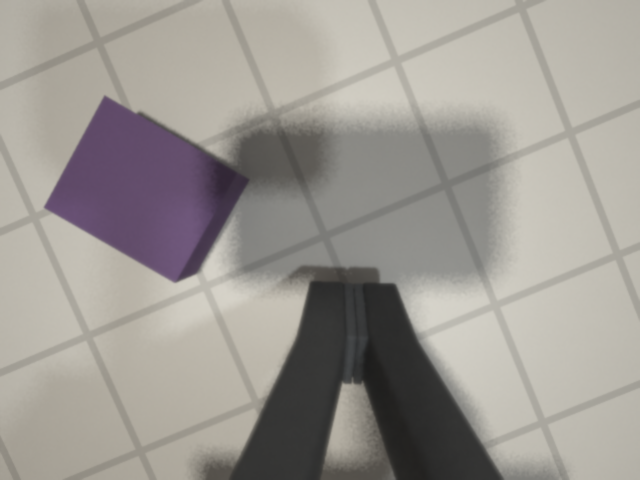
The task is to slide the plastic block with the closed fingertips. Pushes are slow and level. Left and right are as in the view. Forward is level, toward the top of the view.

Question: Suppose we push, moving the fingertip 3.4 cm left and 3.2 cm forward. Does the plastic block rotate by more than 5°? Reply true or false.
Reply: true

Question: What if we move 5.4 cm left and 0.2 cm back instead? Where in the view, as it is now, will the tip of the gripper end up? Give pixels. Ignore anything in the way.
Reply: (136, 314)

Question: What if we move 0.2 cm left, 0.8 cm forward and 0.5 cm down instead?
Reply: (342, 270)
